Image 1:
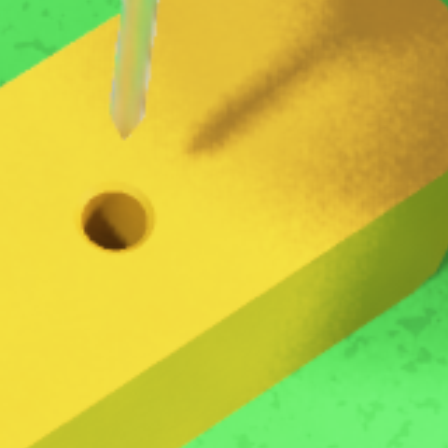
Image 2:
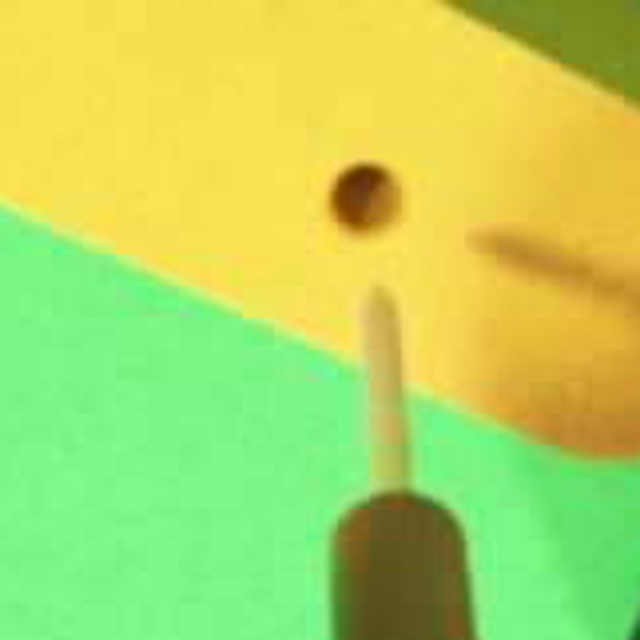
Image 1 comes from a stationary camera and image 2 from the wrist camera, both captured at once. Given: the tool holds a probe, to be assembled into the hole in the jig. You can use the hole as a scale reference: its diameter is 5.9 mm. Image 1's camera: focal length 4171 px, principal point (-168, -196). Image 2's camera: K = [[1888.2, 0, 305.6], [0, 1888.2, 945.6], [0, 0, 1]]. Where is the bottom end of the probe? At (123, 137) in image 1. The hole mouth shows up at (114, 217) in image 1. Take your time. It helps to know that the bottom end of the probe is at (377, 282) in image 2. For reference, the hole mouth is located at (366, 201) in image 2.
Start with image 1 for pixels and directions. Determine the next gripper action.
It's lined up and straight, so slide it straight in.
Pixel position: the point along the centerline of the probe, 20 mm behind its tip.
(138, 19)
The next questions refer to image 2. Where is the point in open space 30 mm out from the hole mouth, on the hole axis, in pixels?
(374, 400)
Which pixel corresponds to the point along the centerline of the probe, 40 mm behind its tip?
(400, 598)
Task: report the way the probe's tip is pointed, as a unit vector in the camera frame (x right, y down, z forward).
[-0.01, -0.74, 0.68]
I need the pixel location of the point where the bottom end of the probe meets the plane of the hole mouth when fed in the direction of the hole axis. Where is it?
(372, 198)
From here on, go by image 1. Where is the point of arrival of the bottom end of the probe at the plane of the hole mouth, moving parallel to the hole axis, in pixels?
(114, 210)
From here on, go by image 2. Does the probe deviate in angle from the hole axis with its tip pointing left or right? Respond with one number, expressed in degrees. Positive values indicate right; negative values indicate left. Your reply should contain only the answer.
-1
